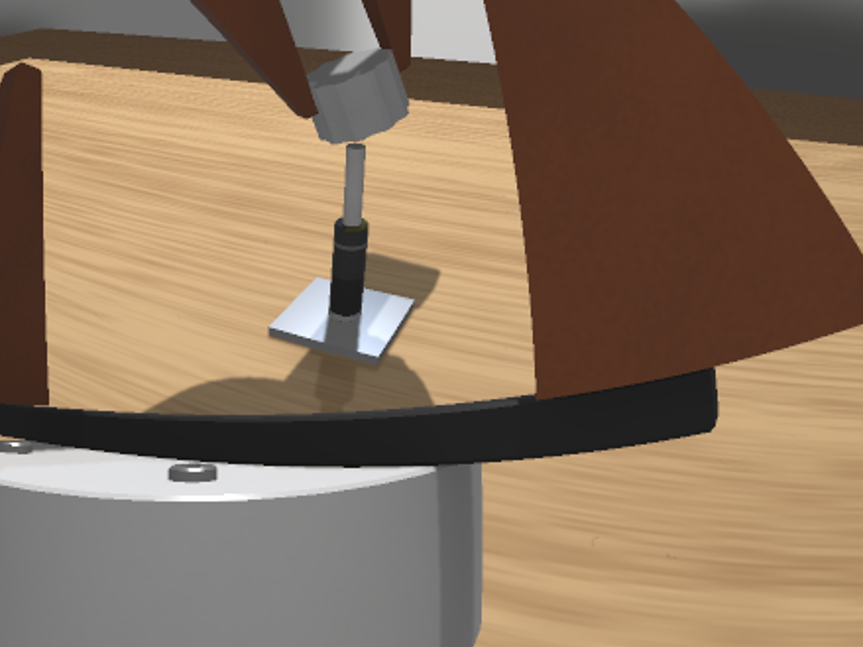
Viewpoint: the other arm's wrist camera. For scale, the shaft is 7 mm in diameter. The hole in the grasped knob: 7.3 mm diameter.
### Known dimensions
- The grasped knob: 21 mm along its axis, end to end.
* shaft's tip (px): (356, 146)
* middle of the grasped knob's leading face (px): (364, 121)
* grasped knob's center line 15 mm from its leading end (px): (351, 83)
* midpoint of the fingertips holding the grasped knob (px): (355, 92)
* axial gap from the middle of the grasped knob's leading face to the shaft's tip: 8.8 mm
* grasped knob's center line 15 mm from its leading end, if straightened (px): (366, 80)
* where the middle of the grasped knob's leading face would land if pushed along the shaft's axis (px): (363, 145)
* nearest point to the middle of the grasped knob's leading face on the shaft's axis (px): (357, 122)
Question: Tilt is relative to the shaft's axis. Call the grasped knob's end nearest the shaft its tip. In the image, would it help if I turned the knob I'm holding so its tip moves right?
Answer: No
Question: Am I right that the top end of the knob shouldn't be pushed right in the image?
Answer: No
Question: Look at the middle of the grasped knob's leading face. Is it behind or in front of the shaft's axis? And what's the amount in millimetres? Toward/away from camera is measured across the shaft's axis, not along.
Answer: Unclear from this view: somewhere between 7.0 mm in front and 3.0 mm behind. A closer look or another angle would help.
